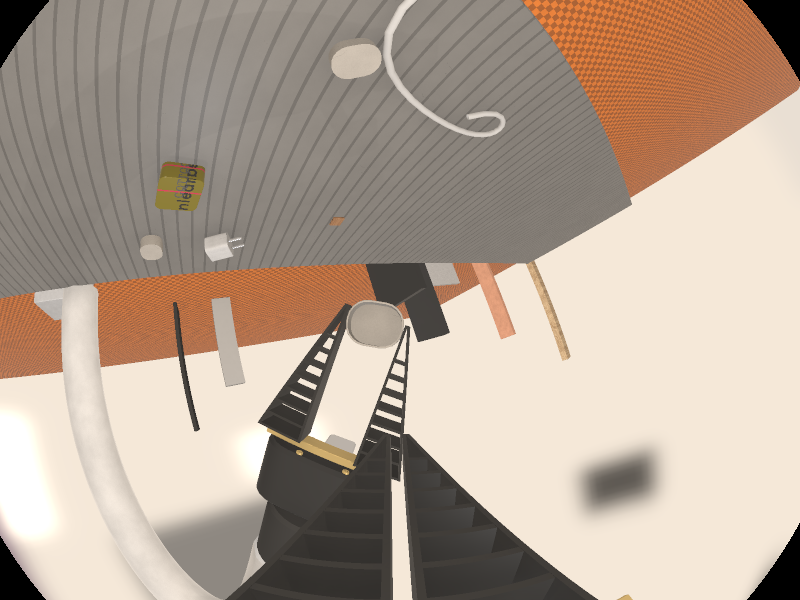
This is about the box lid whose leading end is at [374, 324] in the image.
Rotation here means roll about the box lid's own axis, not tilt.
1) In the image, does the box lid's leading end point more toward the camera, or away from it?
toward
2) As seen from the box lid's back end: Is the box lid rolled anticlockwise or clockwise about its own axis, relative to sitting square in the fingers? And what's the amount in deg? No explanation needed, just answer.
clockwise, 11 deg
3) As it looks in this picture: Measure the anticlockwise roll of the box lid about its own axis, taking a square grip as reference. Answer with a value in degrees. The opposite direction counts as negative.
11
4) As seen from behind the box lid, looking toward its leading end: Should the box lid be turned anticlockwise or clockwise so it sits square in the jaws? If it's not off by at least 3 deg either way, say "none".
anticlockwise
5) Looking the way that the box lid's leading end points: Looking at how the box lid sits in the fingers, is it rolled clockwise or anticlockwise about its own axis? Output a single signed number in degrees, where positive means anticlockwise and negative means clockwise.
-11
